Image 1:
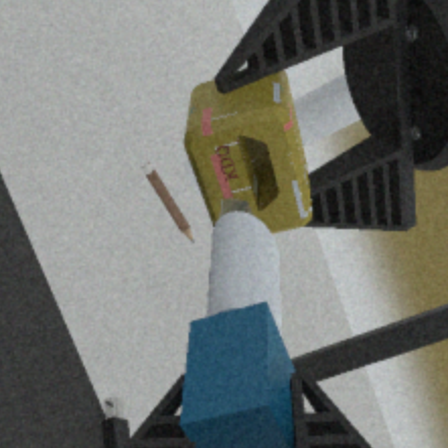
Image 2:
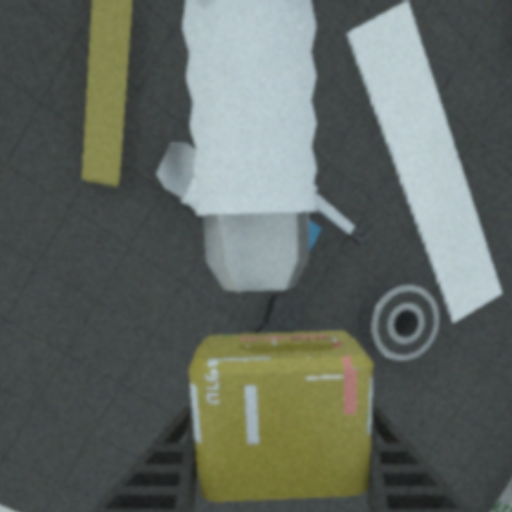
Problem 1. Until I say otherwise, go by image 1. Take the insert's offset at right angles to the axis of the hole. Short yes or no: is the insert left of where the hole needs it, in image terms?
Yes
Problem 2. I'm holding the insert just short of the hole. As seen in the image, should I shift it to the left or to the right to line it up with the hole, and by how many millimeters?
To the right, 4.3 mm
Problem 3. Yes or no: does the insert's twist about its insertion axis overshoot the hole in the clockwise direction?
No
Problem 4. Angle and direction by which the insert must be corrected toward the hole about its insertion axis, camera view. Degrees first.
3.6° clockwise
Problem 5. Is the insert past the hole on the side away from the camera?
Yes
